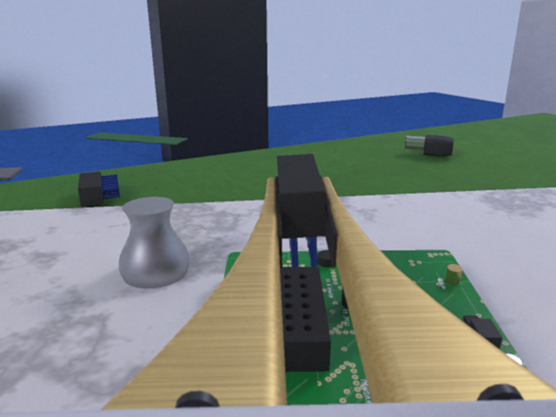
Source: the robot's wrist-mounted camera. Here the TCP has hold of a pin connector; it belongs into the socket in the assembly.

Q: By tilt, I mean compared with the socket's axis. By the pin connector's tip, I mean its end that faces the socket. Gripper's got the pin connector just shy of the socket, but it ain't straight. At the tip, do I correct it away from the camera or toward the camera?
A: Away
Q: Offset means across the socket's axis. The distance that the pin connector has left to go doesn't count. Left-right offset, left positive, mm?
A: -1.0 mm
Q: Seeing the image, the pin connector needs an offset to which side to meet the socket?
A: The left
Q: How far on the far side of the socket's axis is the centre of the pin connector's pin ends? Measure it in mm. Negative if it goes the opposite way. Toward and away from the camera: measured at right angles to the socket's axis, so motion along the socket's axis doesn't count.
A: 3.5
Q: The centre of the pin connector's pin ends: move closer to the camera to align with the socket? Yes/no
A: yes
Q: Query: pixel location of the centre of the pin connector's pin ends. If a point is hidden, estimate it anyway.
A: x=301, y=243
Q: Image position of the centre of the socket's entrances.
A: x=296, y=299
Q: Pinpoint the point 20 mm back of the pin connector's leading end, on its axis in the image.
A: x=298, y=179
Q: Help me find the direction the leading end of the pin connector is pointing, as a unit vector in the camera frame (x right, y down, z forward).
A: [0.06, 0.92, 0.39]
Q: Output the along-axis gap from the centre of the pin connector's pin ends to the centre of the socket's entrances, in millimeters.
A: 17.7 mm
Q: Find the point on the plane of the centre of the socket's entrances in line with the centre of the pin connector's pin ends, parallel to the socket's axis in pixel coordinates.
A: x=300, y=293
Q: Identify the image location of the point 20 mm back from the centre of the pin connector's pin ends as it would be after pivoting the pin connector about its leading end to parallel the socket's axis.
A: x=302, y=180
